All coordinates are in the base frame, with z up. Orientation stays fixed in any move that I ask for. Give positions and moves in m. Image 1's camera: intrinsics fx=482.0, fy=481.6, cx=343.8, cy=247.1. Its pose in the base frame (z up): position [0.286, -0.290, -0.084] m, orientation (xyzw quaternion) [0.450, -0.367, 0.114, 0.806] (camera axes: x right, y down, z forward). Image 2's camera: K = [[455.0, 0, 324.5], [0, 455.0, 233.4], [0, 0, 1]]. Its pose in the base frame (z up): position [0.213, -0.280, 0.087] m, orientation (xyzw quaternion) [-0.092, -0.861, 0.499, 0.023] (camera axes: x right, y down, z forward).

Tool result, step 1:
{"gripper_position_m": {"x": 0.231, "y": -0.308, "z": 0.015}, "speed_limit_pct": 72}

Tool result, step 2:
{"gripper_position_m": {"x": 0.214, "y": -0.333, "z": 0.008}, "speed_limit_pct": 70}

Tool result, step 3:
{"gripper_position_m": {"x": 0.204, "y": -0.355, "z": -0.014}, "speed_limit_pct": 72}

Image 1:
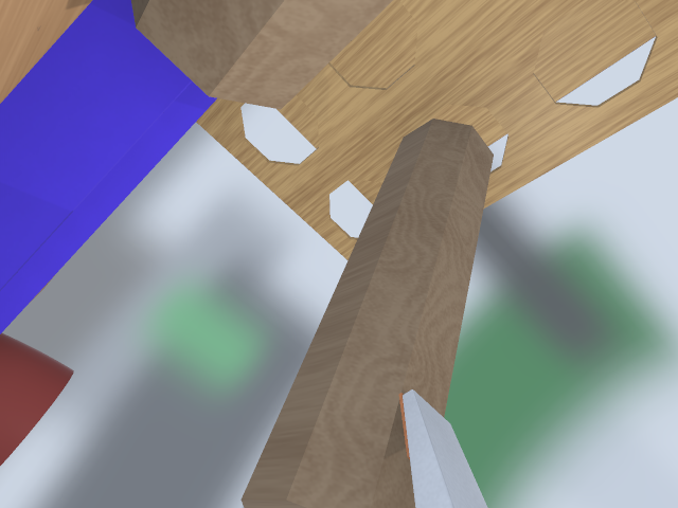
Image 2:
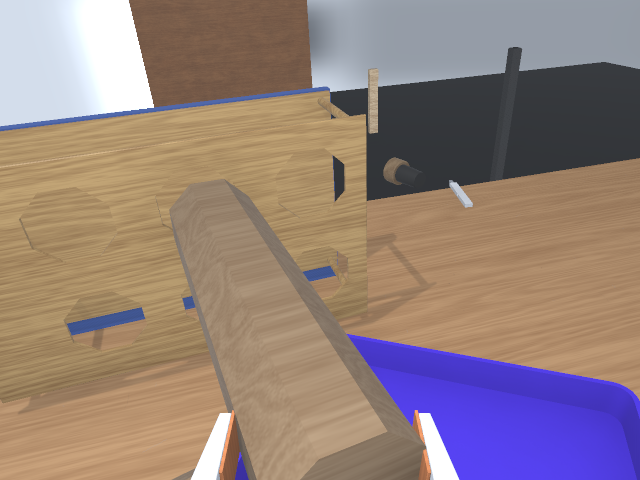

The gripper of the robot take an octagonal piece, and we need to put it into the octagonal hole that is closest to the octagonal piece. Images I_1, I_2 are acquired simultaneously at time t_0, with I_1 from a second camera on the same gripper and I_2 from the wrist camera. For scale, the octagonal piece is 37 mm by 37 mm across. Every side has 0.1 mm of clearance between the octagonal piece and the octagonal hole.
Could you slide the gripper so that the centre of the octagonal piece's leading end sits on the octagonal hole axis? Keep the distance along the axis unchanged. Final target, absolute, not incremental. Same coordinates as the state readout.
{"x": 0.209, "y": -0.354, "z": -0.011}
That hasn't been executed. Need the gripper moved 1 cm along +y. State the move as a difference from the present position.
{"x": 0.000, "y": 0.010, "z": 0.000}
